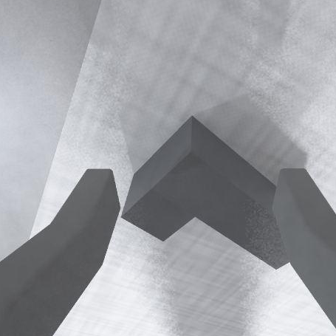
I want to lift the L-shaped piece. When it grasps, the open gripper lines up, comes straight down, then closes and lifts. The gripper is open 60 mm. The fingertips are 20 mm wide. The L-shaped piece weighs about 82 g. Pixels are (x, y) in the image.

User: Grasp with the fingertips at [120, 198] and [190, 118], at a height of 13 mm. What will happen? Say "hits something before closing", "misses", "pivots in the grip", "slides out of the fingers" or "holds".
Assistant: holds
